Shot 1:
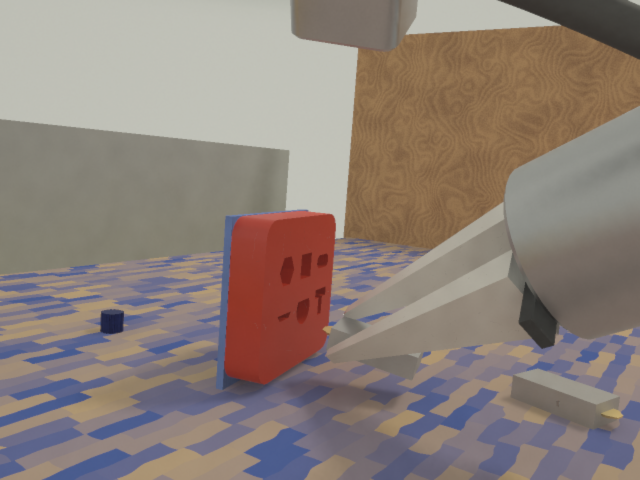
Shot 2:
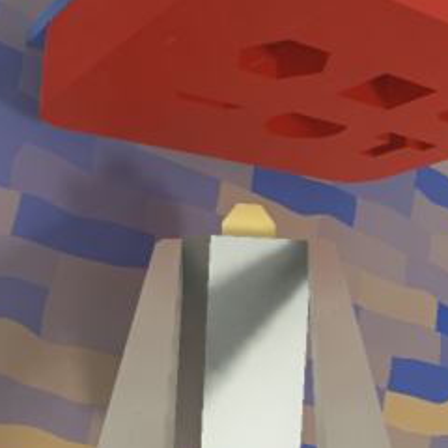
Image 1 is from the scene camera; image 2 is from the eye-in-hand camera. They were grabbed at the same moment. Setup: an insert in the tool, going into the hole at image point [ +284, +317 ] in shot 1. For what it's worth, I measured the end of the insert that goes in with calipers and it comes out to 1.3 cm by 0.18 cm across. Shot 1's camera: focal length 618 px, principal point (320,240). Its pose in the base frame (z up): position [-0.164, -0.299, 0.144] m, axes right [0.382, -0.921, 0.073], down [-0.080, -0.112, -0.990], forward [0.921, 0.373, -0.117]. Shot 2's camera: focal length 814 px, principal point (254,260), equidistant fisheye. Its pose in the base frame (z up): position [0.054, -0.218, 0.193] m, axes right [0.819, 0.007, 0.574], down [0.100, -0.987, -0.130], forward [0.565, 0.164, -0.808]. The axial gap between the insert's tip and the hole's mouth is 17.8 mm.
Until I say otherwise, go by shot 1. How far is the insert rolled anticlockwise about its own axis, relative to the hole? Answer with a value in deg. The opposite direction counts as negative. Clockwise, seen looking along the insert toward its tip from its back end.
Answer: +3.4
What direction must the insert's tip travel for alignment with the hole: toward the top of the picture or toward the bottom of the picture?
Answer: Up
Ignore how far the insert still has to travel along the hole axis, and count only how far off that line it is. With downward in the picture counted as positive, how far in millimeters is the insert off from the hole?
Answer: +2.2 mm
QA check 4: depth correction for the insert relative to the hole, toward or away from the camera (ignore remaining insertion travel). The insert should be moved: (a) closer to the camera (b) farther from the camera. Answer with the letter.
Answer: a
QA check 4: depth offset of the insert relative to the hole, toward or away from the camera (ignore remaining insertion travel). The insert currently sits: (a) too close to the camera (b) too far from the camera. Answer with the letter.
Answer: b
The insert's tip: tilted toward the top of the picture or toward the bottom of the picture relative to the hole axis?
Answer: Up
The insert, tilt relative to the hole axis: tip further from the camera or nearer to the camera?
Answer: Nearer
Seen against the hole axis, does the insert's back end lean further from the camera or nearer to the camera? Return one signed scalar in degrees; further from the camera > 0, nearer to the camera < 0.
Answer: +6.9
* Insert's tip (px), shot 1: (323,328)
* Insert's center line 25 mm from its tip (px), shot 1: (366,343)
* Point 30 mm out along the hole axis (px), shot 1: (335,326)
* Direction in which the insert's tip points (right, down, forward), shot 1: [-0.92, -0.28, 0.28]
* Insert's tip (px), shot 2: (248,204)
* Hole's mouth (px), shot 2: (206,101)
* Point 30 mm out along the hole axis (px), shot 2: (203,249)
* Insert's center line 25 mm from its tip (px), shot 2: (242,322)
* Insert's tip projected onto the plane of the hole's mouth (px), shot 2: (249,123)
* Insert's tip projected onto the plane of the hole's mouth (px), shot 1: (294,323)
